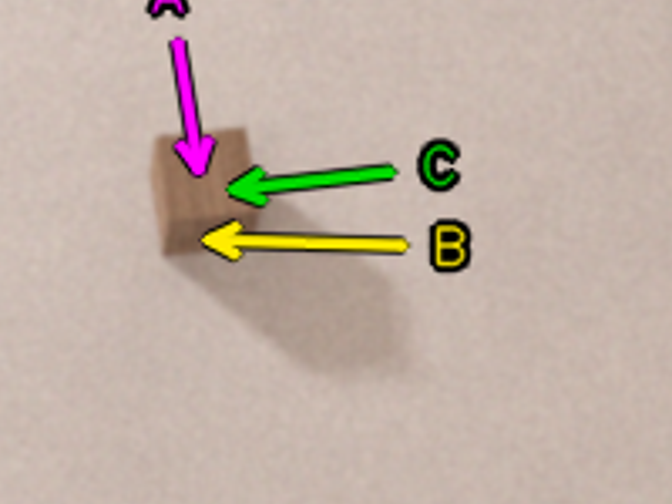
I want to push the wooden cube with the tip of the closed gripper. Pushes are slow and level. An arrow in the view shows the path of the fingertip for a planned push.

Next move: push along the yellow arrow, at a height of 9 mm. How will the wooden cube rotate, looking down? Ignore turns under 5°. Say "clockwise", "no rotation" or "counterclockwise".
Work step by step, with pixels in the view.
The push goes from (402, 245) to (209, 240).
In the view, it goes mostly left.
The center of mass is at (203, 192).
The push's line passes below the center of mass.
Pushing left, below the center of mass, turns it clockwise.
Answer: clockwise
